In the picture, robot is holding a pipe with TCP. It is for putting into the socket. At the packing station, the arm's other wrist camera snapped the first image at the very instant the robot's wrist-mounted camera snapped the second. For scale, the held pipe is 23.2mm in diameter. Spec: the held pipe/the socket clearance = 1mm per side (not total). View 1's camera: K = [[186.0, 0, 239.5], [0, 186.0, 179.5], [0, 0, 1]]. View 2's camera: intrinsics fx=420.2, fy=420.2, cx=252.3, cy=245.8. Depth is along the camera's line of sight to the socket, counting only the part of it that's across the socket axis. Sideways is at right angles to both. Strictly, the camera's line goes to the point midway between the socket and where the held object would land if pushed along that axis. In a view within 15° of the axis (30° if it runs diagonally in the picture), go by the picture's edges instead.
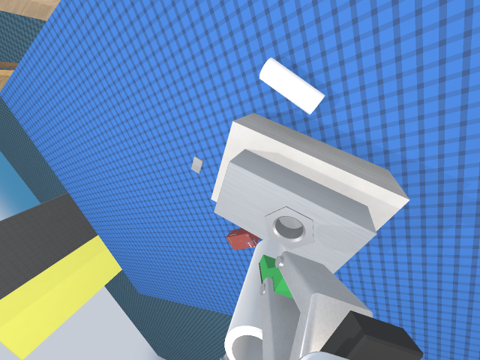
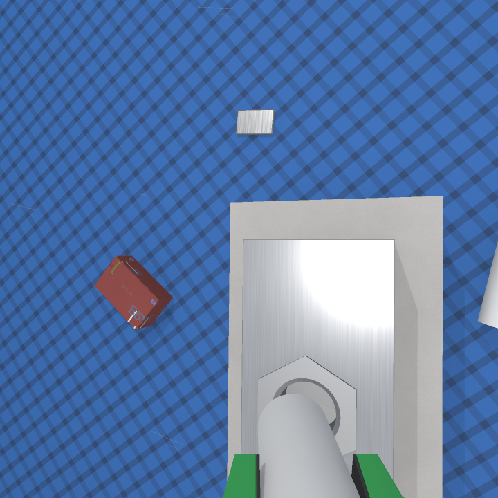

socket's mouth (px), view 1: (288, 229)
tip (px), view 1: (270, 253)
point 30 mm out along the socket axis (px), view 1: (281, 254)
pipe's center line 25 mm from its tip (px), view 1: (266, 276)
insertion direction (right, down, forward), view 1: [0.38, -0.42, 0.82]
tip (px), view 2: (292, 428)
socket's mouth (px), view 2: (305, 413)
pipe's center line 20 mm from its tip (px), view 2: (299, 459)
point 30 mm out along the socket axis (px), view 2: (288, 444)
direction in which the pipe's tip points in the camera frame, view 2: [0.00, -0.01, 1.00]
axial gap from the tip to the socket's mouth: 38.0 mm
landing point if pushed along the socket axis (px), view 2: (313, 392)
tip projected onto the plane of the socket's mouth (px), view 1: (280, 222)
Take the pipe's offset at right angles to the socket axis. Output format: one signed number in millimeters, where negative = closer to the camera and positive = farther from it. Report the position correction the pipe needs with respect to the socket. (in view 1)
5.1
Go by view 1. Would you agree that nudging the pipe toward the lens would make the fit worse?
Yes
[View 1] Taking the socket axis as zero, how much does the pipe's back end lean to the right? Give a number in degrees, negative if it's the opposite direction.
+5.0
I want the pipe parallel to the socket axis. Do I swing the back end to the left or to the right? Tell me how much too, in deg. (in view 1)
5.0° left
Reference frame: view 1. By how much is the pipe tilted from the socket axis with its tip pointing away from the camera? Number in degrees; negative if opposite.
+17.6
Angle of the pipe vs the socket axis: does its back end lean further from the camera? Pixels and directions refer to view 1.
no
